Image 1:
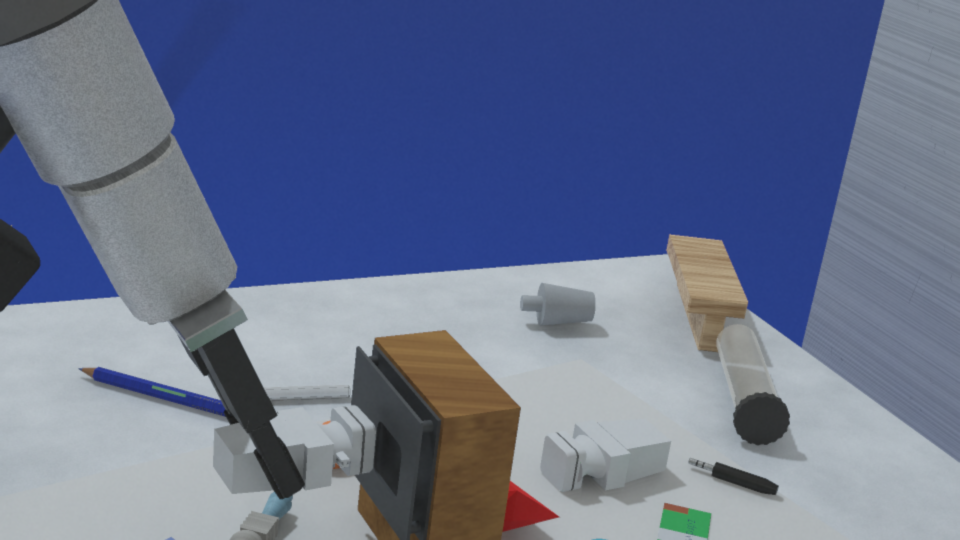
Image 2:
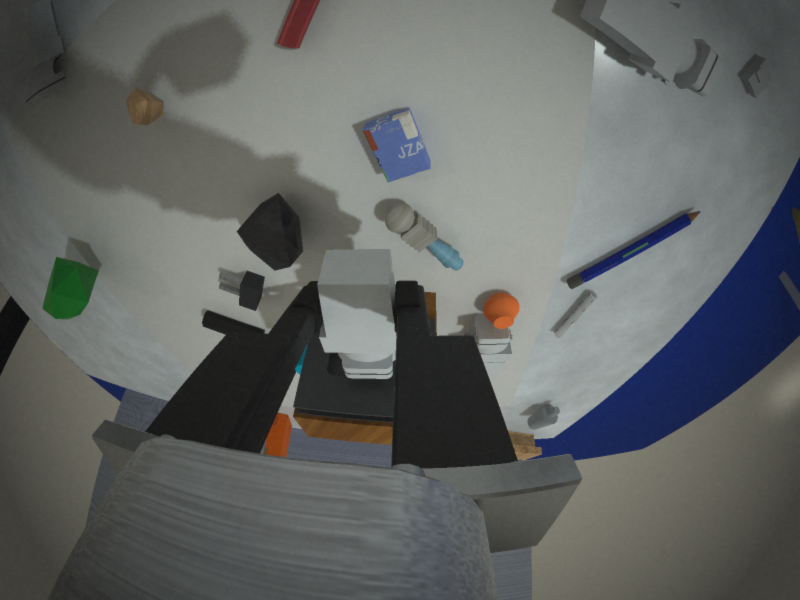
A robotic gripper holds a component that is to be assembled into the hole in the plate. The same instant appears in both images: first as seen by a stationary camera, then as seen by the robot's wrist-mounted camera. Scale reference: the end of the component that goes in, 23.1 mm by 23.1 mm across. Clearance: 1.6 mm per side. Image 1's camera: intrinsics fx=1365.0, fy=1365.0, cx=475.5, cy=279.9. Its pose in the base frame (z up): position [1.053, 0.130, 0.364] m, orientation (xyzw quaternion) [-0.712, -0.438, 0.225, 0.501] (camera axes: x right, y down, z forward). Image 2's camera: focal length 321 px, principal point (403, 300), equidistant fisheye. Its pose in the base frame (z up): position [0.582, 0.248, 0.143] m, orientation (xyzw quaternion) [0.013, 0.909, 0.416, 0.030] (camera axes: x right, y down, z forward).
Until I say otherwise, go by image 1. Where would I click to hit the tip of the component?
(363, 438)
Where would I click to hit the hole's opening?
(387, 459)
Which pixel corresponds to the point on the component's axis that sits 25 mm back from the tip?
(309, 446)
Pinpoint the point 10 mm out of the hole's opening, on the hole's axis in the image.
(365, 462)
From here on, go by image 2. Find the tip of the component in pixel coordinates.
(370, 359)
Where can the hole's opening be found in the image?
(353, 354)
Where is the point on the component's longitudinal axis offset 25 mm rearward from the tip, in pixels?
(365, 330)
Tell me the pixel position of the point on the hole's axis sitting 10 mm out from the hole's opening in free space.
(352, 344)
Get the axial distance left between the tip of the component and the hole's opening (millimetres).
7
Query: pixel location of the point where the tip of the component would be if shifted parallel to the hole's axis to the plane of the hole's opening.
(370, 366)
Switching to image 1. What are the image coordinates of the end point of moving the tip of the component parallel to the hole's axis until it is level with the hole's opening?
(379, 435)
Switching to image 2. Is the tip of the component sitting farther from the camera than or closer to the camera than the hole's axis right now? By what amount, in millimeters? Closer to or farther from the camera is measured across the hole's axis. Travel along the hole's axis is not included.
8 mm closer
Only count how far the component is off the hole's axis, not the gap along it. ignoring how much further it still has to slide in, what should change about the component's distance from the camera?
make it farther
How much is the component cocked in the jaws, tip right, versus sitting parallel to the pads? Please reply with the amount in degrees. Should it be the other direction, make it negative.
0
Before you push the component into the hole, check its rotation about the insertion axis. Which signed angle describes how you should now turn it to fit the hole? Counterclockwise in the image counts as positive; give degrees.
-3°
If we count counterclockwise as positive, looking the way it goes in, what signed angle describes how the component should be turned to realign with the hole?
-3°
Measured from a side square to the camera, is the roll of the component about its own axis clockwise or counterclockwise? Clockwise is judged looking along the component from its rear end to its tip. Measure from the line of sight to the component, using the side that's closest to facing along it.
Clockwise
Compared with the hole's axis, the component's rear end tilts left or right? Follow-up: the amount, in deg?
2° left
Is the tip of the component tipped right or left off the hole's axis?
Right
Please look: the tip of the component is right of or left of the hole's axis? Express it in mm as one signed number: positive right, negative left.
+8
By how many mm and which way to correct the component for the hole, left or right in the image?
8 mm left
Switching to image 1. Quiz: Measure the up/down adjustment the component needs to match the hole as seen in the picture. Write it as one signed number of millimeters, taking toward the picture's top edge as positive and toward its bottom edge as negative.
-10 mm
